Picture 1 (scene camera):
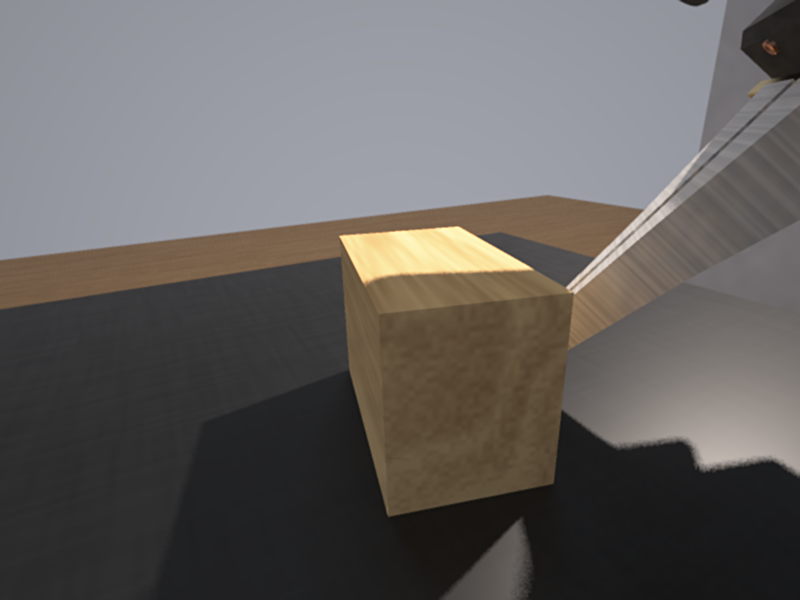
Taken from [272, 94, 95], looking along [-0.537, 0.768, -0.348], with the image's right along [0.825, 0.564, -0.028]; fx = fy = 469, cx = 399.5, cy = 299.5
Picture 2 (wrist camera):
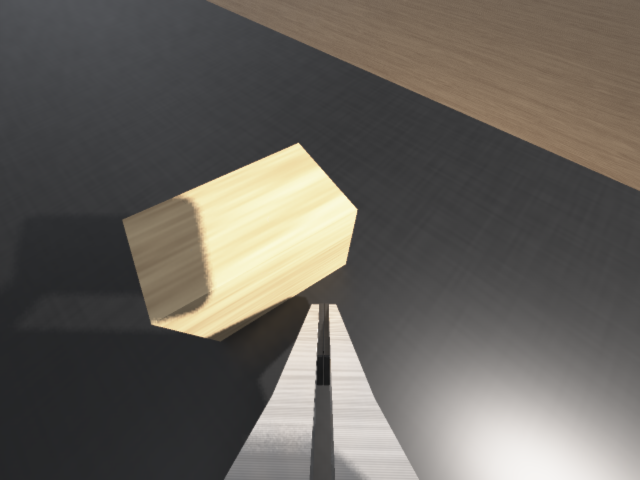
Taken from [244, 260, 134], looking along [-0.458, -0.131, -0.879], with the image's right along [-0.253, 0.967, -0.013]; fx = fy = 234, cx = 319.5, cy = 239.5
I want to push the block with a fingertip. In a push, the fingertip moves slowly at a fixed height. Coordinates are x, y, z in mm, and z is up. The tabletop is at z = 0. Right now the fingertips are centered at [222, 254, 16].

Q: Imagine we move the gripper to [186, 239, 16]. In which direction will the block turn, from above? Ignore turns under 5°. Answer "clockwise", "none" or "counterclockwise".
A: counterclockwise
